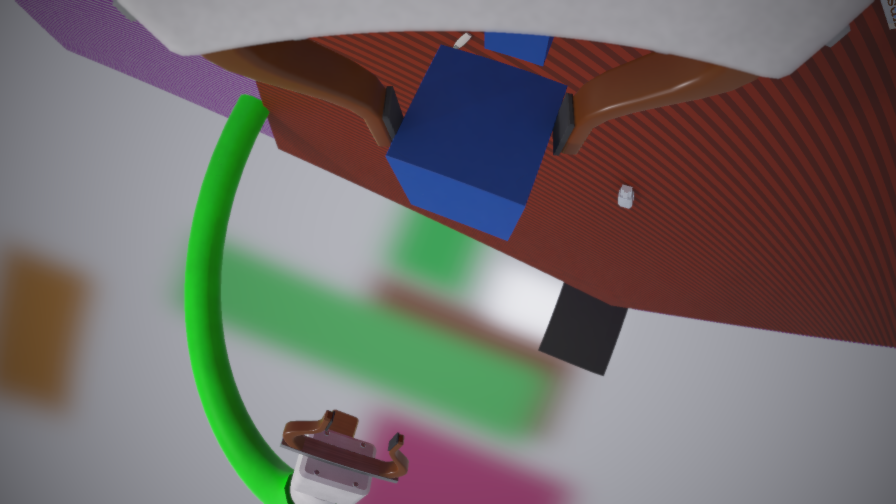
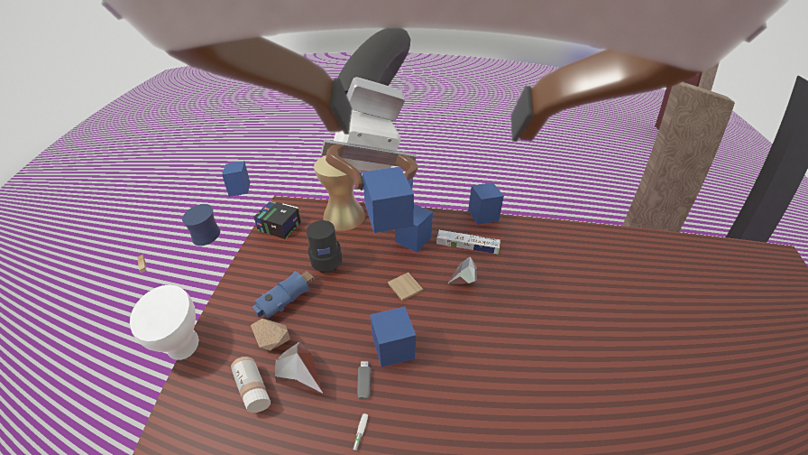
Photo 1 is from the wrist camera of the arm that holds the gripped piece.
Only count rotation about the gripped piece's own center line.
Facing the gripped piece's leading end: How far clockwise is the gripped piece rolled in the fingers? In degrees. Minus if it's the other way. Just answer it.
-19

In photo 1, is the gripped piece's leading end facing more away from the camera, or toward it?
away
